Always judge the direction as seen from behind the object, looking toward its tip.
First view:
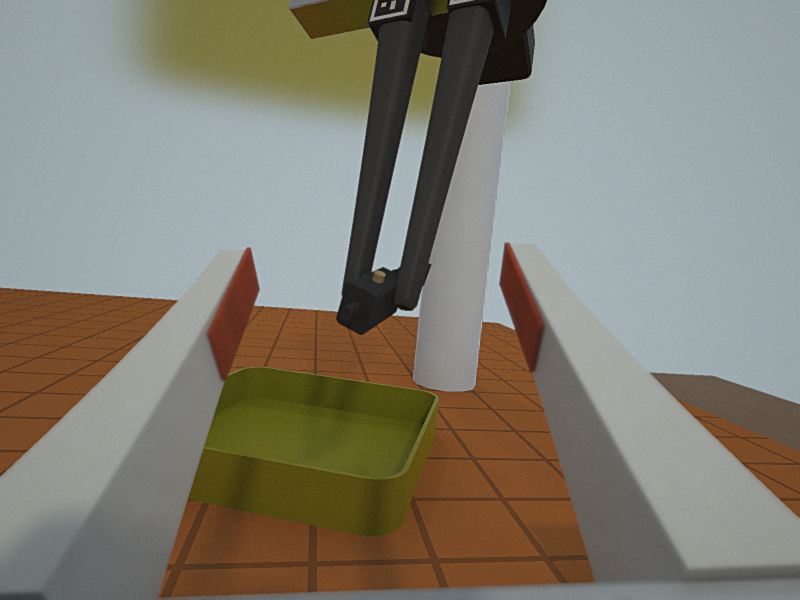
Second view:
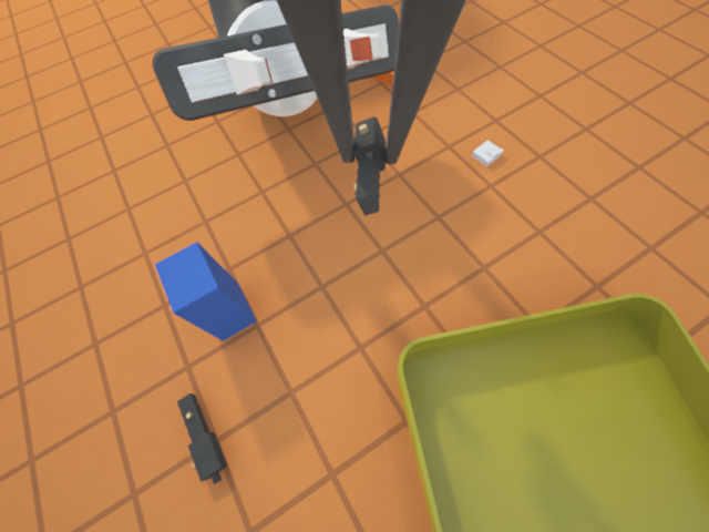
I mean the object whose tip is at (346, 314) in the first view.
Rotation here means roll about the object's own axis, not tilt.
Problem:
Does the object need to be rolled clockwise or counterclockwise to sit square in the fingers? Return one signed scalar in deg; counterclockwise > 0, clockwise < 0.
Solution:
-23

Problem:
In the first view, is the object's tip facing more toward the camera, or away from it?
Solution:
toward
